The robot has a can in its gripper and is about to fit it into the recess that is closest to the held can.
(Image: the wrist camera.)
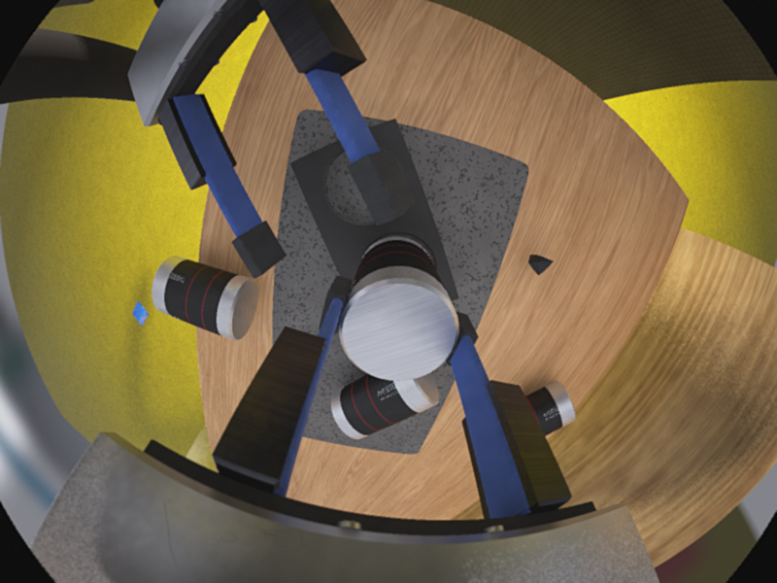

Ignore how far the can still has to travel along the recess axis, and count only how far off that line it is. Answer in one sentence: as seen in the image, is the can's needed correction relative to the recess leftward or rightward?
Its needed correction is rightward.
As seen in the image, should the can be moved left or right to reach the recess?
Right
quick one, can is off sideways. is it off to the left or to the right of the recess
to the left
